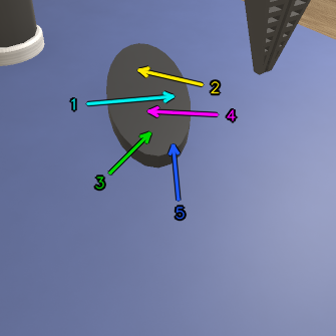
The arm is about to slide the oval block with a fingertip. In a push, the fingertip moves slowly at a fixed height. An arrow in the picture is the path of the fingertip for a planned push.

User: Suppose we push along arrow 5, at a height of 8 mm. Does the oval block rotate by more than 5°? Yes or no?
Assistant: No
